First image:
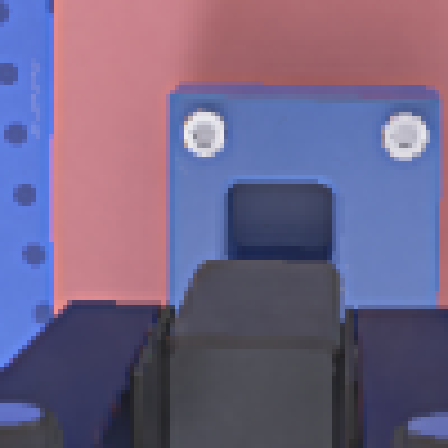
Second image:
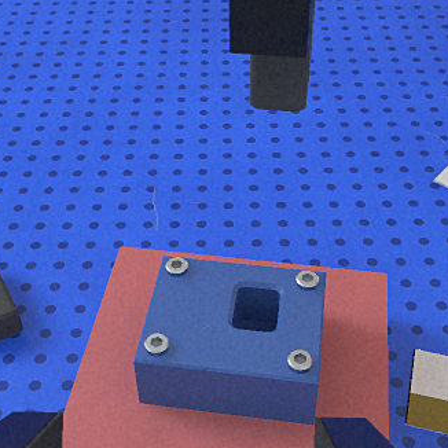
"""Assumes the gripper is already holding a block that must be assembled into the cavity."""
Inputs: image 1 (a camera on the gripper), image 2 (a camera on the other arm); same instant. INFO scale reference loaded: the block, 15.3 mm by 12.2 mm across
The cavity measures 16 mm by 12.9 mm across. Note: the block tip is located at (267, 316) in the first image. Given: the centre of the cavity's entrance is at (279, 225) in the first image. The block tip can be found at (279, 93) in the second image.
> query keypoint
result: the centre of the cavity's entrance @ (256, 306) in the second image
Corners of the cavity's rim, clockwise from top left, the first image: (226, 181), (333, 183), (332, 269), (225, 266)
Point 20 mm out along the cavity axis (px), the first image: (274, 250)
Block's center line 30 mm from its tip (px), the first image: (253, 395)
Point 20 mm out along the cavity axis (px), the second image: (258, 258)
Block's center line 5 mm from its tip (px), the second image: (280, 73)
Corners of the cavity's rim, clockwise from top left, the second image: (238, 283), (281, 287), (276, 330), (230, 325)
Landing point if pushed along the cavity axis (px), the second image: (268, 311)
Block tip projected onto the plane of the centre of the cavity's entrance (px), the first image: (288, 201)

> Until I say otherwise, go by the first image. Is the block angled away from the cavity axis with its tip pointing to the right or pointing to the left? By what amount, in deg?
0 deg

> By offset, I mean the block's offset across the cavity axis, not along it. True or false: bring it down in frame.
True

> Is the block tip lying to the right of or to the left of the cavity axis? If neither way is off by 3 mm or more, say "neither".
neither

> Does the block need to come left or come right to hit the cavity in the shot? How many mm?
Left, 1.4 mm

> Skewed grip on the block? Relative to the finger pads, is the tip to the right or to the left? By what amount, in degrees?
0 deg
